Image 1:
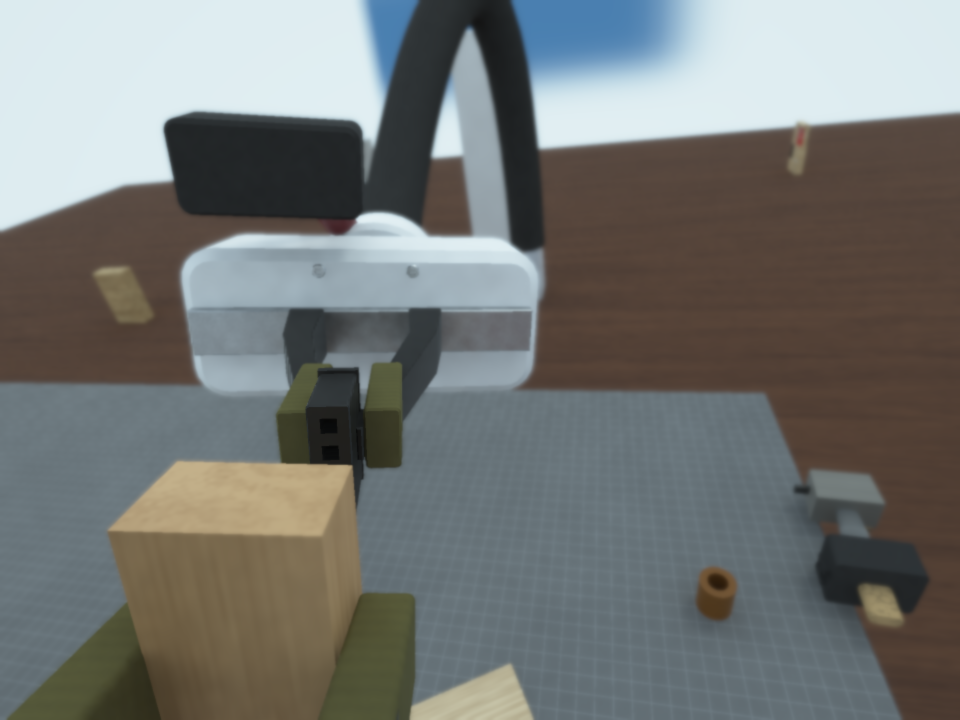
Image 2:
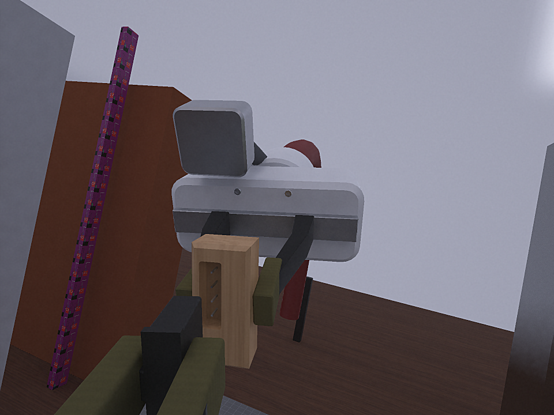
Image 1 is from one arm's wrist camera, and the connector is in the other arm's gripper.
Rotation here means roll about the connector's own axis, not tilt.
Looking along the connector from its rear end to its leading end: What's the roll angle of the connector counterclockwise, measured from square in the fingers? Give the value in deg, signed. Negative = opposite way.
0
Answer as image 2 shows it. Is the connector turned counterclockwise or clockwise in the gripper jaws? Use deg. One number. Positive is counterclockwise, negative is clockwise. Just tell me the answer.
0
